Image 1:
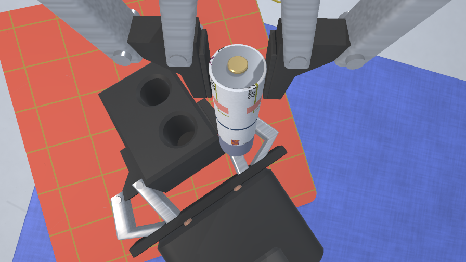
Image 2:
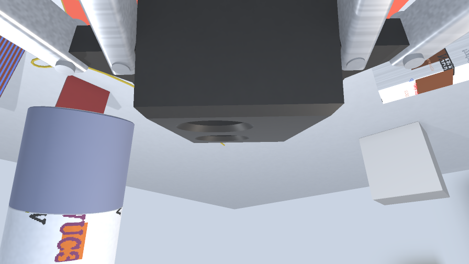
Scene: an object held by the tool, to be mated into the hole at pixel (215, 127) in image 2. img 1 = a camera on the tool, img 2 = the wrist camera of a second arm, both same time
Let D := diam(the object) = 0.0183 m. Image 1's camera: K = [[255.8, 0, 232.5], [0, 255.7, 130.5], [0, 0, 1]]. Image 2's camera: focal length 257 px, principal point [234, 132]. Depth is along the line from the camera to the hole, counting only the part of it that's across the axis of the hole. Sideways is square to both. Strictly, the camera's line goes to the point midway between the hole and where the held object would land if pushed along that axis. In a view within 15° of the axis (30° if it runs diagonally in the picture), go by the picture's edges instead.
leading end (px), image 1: [236, 140]
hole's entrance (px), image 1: [177, 129]
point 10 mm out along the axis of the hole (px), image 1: [172, 122]
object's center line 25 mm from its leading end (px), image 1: [236, 121]
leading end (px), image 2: [86, 116]
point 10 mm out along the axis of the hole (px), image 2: [215, 161]
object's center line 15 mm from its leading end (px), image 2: [73, 192]
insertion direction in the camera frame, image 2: [-0.01, -0.99, 0.13]
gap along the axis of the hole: 1.2 mm
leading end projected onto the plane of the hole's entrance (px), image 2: [86, 110]
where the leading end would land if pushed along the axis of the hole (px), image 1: [236, 141]

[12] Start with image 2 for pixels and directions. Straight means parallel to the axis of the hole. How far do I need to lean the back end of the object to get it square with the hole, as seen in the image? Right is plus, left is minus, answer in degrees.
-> 6°

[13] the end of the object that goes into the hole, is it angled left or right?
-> right

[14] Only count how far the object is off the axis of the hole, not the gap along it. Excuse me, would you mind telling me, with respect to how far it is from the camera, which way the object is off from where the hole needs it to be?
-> Too near the camera

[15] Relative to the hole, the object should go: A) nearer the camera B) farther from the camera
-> B

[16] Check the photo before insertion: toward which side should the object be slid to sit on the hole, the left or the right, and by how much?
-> The right, 29.7 mm

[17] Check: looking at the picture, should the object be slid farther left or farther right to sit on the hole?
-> Farther right

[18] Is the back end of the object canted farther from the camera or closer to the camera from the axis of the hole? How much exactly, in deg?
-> 2° farther

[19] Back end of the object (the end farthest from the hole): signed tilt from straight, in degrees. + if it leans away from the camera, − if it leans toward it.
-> 2°
